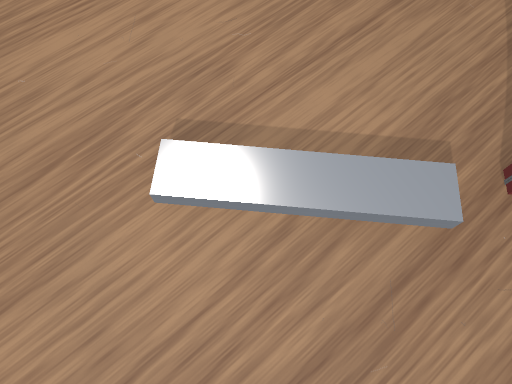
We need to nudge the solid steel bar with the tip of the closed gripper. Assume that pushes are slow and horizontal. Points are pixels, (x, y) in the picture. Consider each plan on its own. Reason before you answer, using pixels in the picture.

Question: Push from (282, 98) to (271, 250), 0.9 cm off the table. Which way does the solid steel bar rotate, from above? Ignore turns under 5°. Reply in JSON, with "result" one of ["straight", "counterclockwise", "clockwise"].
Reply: Center of mass: (304, 183)
Looking along the push, its line passes 1.8 cm right of the center of mass.
Pushing on the right turns it counterclockwise.
Answer: {"result": "counterclockwise"}

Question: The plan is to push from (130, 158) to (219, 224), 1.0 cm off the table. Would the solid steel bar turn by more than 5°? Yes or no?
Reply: Center of mass: (304, 183)
Looking along the push, its line passes 5.5 cm right of the center of mass.
Pushing on the right turns it counterclockwise.
Answer: Yes
